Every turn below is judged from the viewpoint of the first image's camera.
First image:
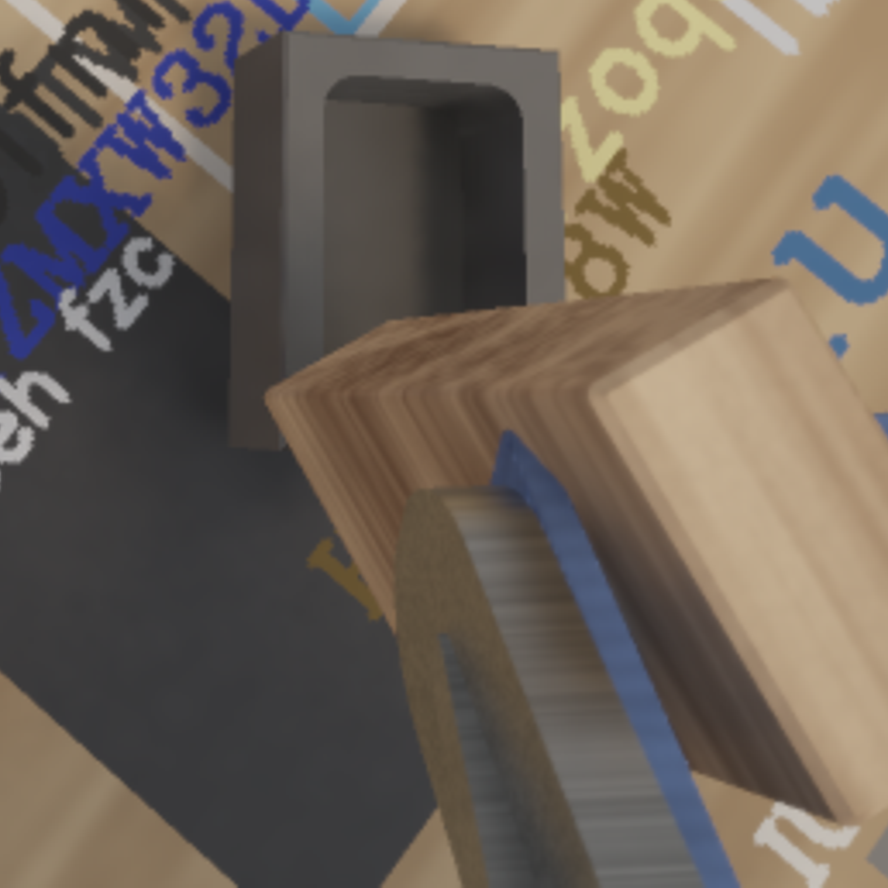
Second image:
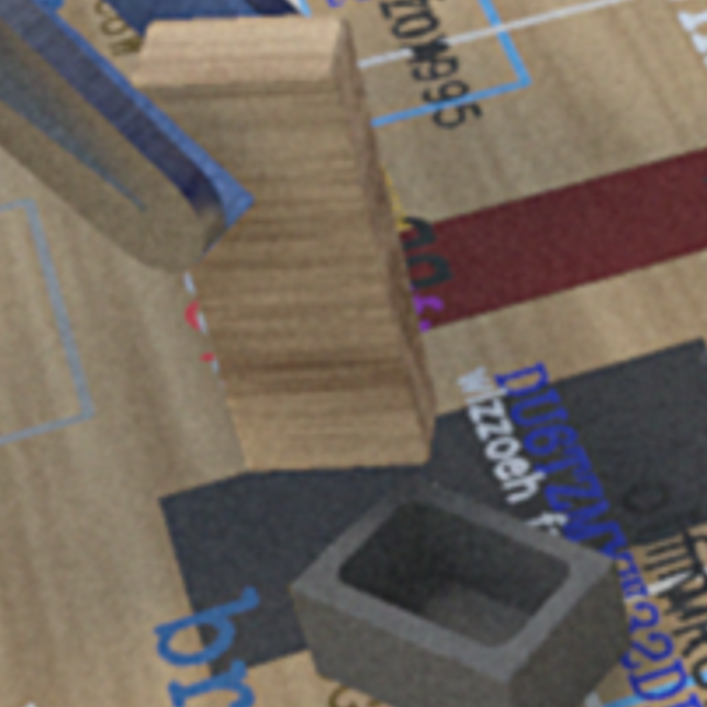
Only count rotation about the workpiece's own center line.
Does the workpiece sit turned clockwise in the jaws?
No

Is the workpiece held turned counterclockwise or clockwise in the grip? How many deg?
Counterclockwise, 25°
